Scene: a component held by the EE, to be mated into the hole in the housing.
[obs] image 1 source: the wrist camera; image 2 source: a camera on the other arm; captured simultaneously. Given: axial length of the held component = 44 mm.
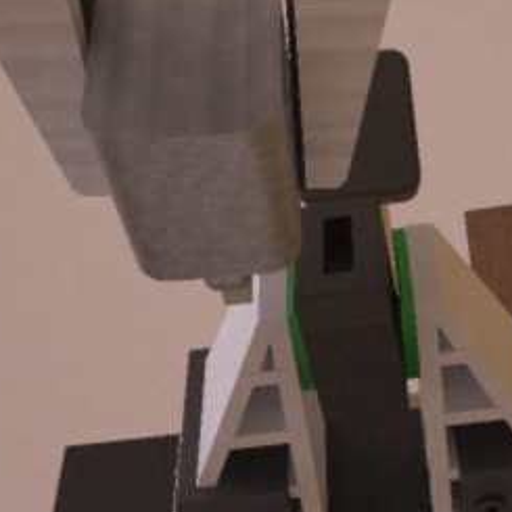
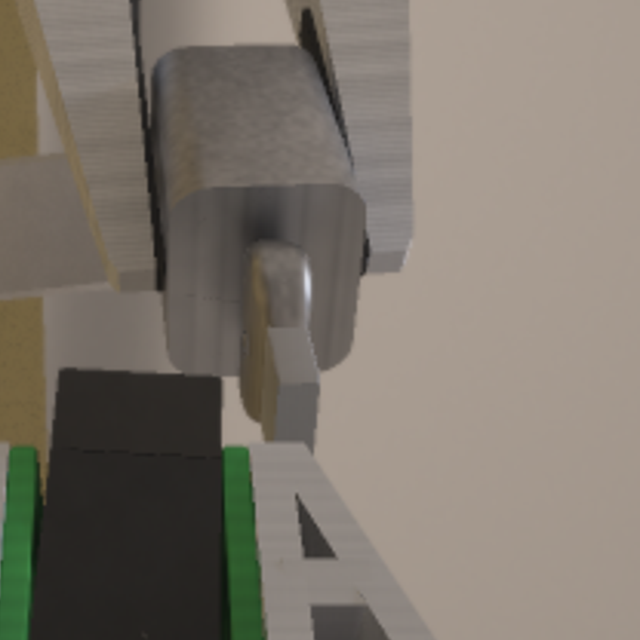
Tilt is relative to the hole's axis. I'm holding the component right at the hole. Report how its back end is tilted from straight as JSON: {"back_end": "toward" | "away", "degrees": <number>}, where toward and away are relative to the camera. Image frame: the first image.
{"back_end": "toward", "degrees": 20}

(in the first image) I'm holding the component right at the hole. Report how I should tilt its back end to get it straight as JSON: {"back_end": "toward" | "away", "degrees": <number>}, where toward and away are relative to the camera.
{"back_end": "away", "degrees": 20}

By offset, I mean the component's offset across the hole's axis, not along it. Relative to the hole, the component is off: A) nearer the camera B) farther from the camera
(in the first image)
A

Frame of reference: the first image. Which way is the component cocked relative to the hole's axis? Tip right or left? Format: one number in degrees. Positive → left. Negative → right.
3

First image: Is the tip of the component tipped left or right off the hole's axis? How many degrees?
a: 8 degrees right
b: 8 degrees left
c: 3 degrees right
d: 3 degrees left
d
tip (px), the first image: (239, 267)
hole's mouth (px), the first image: (337, 243)
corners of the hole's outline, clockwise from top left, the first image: (322, 219), (351, 214), (354, 270), (322, 275)
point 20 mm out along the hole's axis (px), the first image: (310, 122)
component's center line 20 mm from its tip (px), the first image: (218, 180)
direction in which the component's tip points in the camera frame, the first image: [0.00, 0.61, 0.79]
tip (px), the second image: (295, 431)
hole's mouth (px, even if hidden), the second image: (140, 425)
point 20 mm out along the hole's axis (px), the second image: (153, 214)
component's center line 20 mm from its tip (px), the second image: (261, 272)
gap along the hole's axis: 2 mm
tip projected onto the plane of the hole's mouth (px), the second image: (296, 456)
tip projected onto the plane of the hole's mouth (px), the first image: (242, 279)
